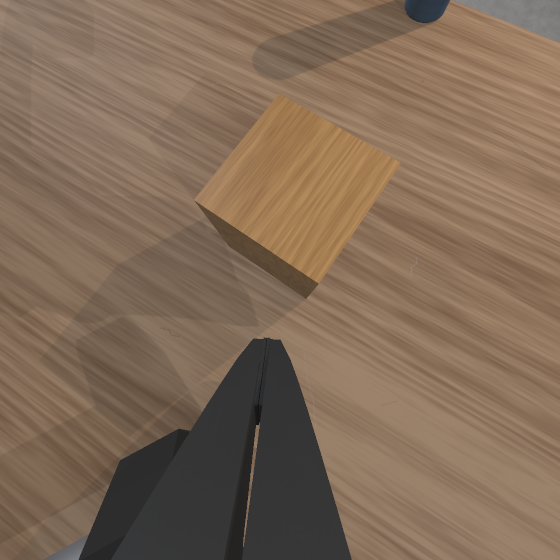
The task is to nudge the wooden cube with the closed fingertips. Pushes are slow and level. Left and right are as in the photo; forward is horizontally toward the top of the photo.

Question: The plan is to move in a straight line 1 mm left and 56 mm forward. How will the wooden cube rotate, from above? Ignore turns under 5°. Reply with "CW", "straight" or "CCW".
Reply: CW

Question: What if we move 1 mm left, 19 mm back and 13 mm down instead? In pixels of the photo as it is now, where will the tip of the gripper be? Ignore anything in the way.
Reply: [266, 379]

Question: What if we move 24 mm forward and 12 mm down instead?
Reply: [269, 304]

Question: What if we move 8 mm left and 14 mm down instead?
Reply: [256, 344]
